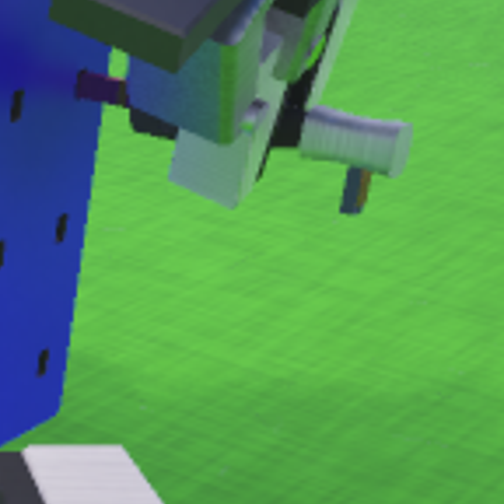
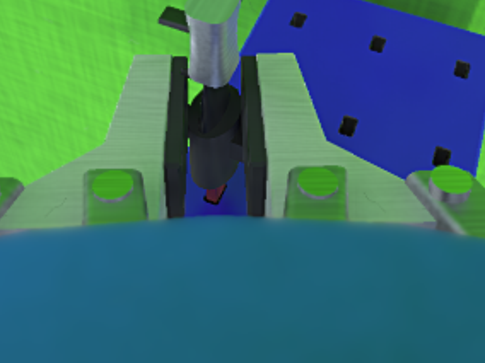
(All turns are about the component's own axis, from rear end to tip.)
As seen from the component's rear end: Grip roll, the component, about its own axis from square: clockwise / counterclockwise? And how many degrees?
24.0 deg clockwise
